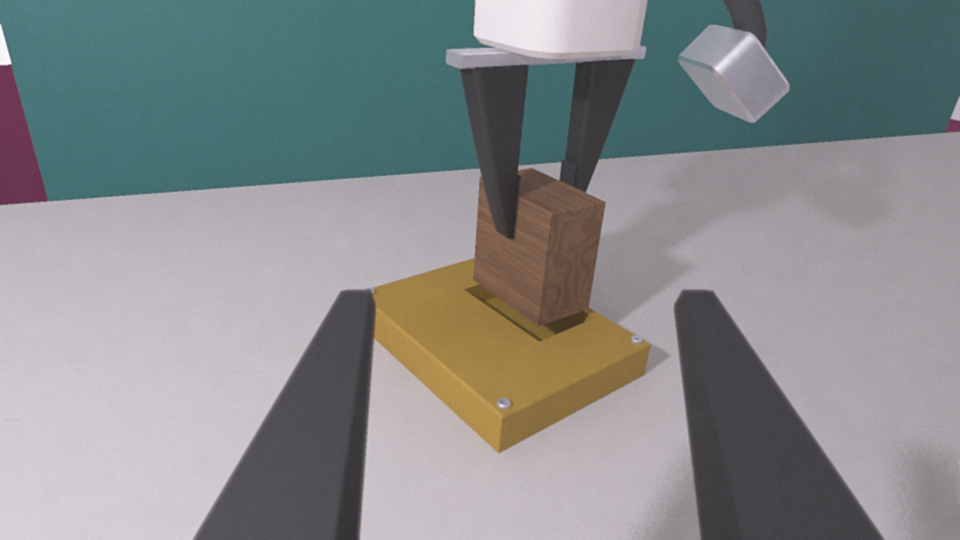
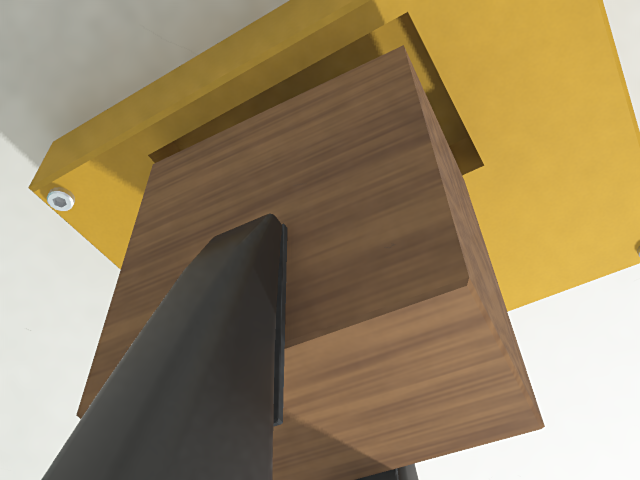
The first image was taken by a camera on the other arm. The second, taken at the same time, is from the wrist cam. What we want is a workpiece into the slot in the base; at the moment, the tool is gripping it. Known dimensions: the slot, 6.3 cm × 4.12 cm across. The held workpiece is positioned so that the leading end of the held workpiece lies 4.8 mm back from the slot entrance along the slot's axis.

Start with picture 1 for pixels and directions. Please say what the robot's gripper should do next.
Roll the workpiece 3° anticlockwise, as seen from its back end. Then guide it straight in.
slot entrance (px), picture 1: [527, 303]
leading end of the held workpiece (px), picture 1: [528, 294]
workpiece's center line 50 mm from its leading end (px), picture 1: [538, 210]
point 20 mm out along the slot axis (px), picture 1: [531, 271]
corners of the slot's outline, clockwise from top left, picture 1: [463, 289], [518, 271], [595, 318], [539, 341]
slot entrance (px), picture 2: [318, 160]
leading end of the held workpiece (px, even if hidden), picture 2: [311, 171]
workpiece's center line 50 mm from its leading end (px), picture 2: [315, 357]
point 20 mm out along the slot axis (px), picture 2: [320, 218]
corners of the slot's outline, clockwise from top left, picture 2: [147, 155], [407, 11], [484, 165], [253, 269]
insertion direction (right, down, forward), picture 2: [-0.02, -0.66, 0.75]
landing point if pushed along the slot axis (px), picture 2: [311, 158]
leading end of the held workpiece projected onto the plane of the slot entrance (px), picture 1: [528, 301]
